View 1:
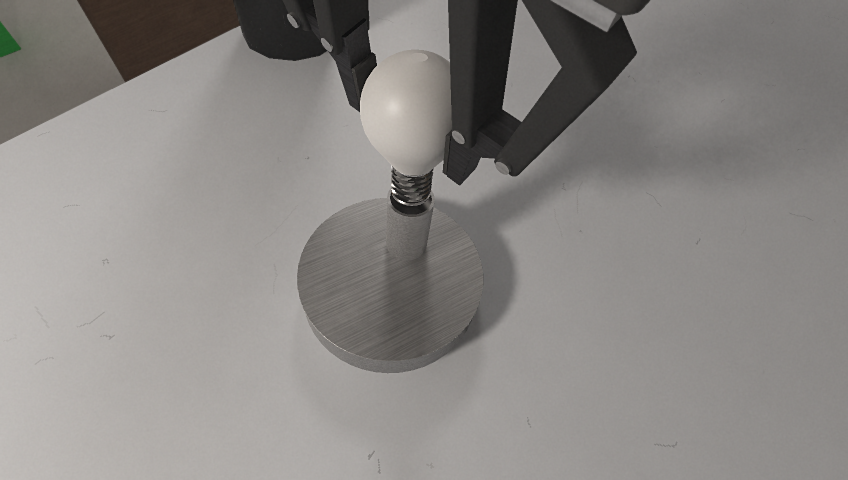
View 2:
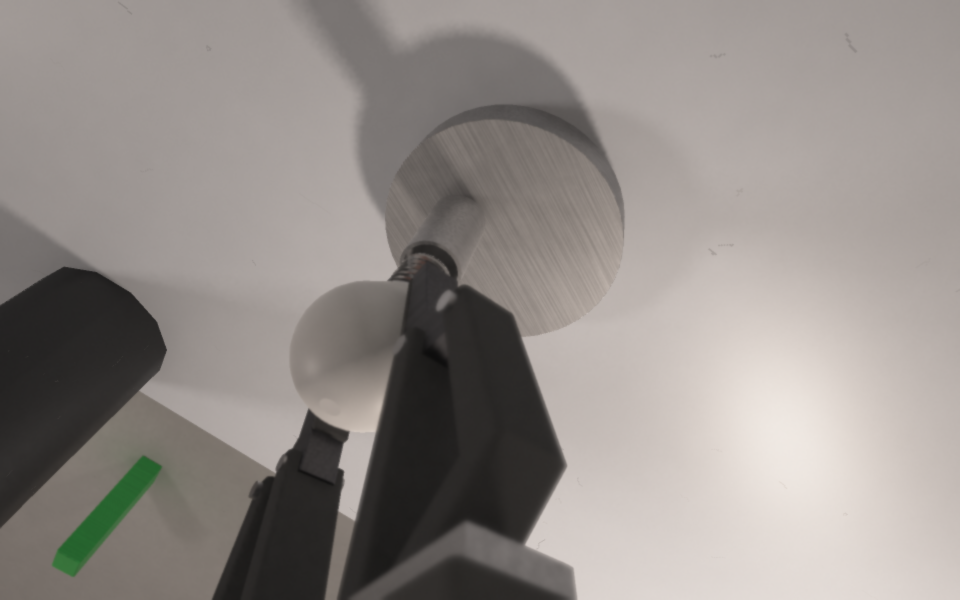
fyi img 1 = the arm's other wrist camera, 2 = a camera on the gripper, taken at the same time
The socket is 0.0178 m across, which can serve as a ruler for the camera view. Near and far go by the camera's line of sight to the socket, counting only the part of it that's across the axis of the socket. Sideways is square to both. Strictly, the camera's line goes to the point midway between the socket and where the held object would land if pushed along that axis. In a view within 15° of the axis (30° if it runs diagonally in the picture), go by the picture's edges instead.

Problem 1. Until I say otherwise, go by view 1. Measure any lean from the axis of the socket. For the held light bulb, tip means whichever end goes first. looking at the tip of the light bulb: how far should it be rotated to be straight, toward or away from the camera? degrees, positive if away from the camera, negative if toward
+5°

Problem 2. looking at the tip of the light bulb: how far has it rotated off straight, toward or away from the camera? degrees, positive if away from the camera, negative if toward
-5°

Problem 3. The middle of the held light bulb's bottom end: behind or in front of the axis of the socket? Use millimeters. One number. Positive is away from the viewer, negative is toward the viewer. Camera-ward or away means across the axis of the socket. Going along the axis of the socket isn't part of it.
0.2

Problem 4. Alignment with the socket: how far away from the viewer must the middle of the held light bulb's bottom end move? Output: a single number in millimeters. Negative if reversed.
-0.2

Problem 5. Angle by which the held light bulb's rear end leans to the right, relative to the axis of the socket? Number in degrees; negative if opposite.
-2
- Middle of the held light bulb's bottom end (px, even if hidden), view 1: (411, 192)
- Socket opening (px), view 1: (411, 198)
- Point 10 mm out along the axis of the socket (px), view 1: (412, 182)
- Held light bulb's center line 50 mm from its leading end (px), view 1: (417, 81)
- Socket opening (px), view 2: (430, 269)
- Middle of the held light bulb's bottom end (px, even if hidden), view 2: (426, 275)
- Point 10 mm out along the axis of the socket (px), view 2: (420, 286)
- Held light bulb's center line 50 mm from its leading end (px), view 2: (347, 383)
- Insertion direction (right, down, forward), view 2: [0.22, -0.55, 0.81]
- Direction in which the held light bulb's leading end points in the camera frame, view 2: [0.31, -0.55, 0.77]
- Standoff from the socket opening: 3.4 mm
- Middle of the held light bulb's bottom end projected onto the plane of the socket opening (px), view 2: (429, 270)
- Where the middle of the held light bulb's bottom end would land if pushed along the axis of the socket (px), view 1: (410, 197)
